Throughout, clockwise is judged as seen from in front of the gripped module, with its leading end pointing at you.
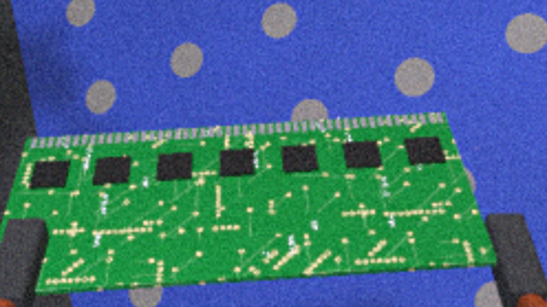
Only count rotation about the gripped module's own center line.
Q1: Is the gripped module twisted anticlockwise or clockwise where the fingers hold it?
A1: clockwise
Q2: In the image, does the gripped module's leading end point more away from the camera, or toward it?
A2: away
